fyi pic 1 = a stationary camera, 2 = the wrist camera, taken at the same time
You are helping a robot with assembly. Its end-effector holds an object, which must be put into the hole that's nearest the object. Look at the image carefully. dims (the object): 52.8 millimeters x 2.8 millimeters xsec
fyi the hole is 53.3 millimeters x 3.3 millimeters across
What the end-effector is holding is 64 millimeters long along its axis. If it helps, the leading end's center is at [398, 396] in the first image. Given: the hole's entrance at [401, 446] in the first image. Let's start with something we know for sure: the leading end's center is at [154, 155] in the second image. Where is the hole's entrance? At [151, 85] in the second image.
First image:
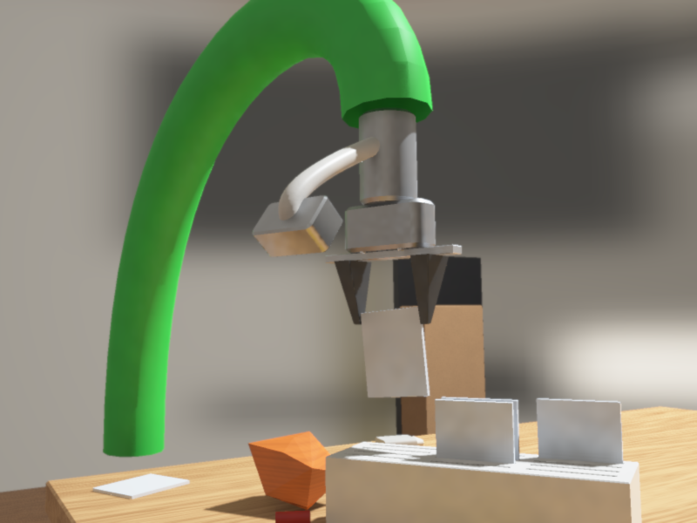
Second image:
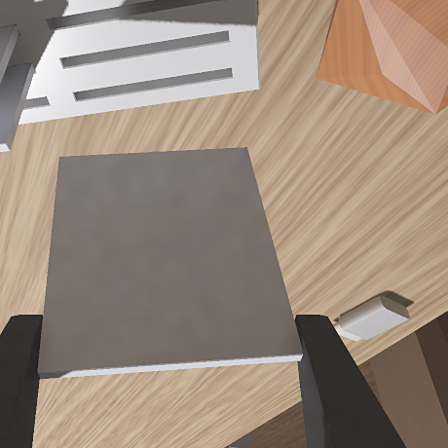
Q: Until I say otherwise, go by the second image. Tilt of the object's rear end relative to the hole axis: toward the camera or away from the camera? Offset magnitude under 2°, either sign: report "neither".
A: neither

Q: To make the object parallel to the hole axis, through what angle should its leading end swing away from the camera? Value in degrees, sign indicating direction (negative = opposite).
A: -1

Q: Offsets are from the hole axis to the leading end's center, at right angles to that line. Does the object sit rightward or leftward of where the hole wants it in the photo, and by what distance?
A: Rightward, 1.4 mm

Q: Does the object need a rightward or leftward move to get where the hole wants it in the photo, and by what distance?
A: Leftward, 1.4 mm

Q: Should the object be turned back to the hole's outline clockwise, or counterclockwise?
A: counterclockwise

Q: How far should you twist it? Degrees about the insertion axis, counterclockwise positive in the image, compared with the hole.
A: +10

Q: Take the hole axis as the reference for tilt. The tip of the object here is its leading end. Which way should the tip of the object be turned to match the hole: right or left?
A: Right

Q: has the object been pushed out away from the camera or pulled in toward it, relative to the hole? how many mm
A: pulled in toward the camera, 1.6 mm

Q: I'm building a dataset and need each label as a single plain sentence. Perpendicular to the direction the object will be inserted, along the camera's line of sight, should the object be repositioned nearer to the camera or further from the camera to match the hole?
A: It should be repositioned further from the camera.
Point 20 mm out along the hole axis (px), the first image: [401, 419]
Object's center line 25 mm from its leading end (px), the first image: [394, 362]
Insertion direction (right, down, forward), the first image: [0.02, 1.00, -0.08]
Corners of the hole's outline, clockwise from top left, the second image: [73, 92], [232, 68], [232, 77], [76, 101]
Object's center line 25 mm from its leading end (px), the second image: [159, 220]
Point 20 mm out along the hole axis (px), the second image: [150, 123]
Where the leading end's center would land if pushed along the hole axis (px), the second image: [156, 81]
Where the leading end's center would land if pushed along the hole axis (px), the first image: [399, 446]
